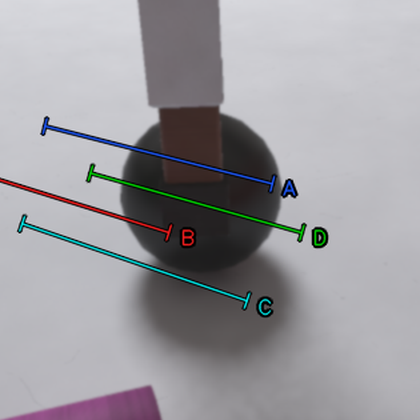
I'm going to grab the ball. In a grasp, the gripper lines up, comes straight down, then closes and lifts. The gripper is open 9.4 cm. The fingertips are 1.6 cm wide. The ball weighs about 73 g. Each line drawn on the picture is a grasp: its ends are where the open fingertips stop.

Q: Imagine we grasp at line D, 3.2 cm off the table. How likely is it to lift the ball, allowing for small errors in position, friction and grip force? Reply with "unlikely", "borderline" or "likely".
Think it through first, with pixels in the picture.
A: Open fingertips: (90, 173) and (301, 232)
Way in: clear.
The fingers overlap it by 2.9 cm from their tips.
Width at the pads: 6.0 cm
Once gripped, the pads press on it about 10° from head-on.
Weight: about 73 g
Center of mass: (201, 192), 1.0 cm horizontally from the middle of where it's gripped
The pads can hold that.
Answer: likely
